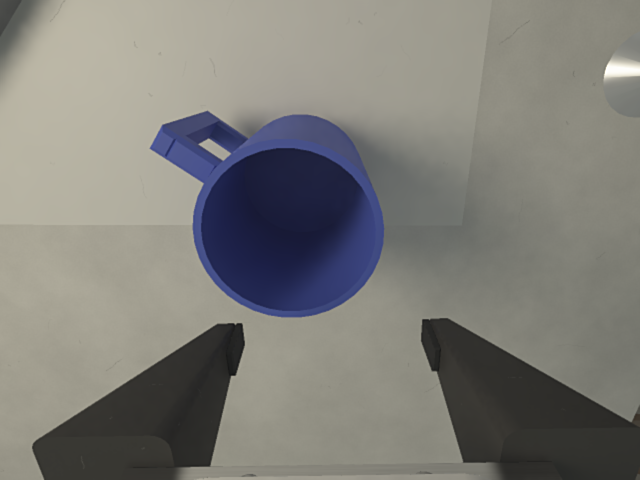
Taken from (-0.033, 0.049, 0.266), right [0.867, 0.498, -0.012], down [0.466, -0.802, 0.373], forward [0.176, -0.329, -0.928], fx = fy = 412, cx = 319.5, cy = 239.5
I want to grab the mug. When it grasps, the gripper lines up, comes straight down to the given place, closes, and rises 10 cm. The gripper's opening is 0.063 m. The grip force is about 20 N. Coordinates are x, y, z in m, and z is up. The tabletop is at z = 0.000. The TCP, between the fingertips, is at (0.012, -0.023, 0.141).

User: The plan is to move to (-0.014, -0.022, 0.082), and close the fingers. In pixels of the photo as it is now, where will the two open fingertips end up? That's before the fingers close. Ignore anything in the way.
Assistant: (219, 236) and (351, 233)

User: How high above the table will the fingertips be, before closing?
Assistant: 0.082 m

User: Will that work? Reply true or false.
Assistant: false

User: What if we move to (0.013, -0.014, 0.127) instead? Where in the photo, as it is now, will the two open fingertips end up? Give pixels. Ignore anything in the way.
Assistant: (262, 296) and (427, 292)

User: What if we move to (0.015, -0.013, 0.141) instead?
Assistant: (263, 316) and (443, 311)
